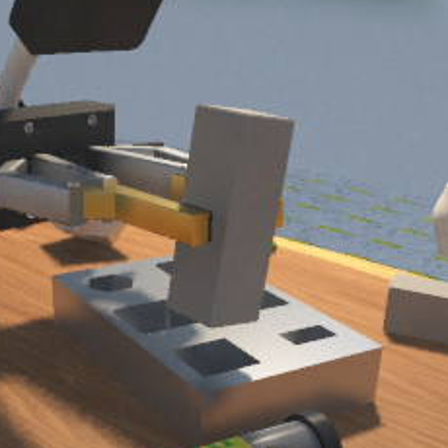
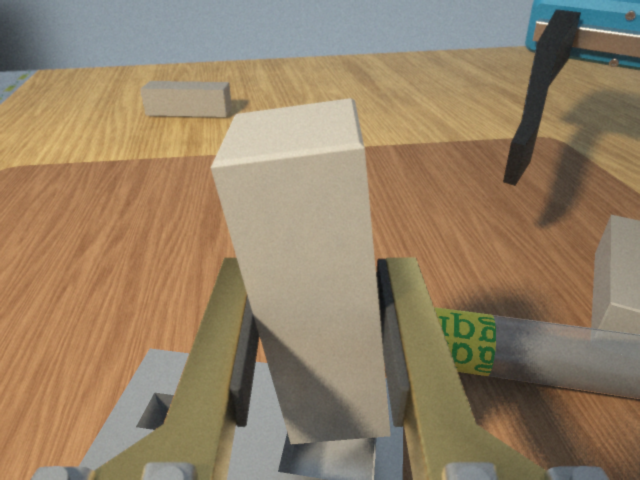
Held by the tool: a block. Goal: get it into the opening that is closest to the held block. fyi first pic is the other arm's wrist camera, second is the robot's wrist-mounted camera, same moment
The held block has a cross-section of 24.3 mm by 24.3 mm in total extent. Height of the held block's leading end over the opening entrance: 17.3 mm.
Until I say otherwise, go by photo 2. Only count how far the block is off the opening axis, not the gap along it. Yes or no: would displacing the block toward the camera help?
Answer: No
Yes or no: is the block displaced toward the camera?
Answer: Yes
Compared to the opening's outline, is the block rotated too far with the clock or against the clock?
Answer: against
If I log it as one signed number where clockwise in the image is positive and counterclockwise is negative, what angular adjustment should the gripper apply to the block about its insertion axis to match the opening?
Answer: 9°
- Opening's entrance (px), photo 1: x=215, y=356
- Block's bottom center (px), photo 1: x=212, y=314
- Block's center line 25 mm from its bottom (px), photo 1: x=222, y=249
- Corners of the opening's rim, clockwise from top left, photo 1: x=169, y=350, x=224, y=337, x=262, y=362, x=204, y=377
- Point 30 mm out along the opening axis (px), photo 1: x=218, y=282
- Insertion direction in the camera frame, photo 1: [-0.04, 0.86, 0.50]
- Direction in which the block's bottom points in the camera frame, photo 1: [-0.15, 0.89, 0.43]
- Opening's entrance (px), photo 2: x=331, y=435
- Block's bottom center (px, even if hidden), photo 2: x=339, y=400
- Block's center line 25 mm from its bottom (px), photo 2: x=326, y=332
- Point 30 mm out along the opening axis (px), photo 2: x=333, y=365
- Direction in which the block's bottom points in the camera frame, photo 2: [0.14, 0.83, 0.55]
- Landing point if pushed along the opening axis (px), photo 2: x=337, y=438
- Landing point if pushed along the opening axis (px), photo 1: x=210, y=356
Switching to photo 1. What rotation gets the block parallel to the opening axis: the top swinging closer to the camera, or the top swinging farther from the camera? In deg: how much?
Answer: 5 degrees closer
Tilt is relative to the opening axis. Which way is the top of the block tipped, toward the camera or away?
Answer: away
